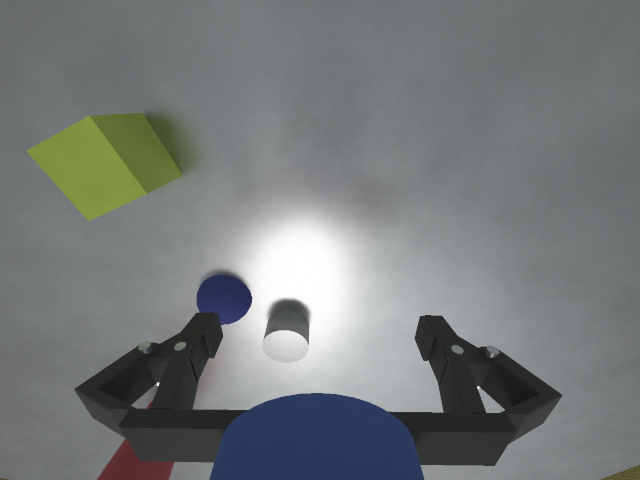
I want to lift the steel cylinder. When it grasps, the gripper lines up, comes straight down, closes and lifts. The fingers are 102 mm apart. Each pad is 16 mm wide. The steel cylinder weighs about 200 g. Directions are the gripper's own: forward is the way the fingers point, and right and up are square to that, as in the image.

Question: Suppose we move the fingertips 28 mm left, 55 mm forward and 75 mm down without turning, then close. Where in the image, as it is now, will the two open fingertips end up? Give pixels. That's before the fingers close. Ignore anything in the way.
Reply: (224, 342) and (346, 343)

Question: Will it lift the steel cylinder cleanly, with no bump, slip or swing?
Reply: Yes

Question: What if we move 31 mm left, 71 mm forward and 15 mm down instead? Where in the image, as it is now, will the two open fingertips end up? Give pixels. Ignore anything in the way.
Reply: (215, 270) and (345, 272)

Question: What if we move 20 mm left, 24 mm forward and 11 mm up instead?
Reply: (198, 279) and (373, 281)

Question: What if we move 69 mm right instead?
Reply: (353, 326) and (548, 328)

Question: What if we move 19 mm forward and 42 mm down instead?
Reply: (241, 349) and (396, 351)
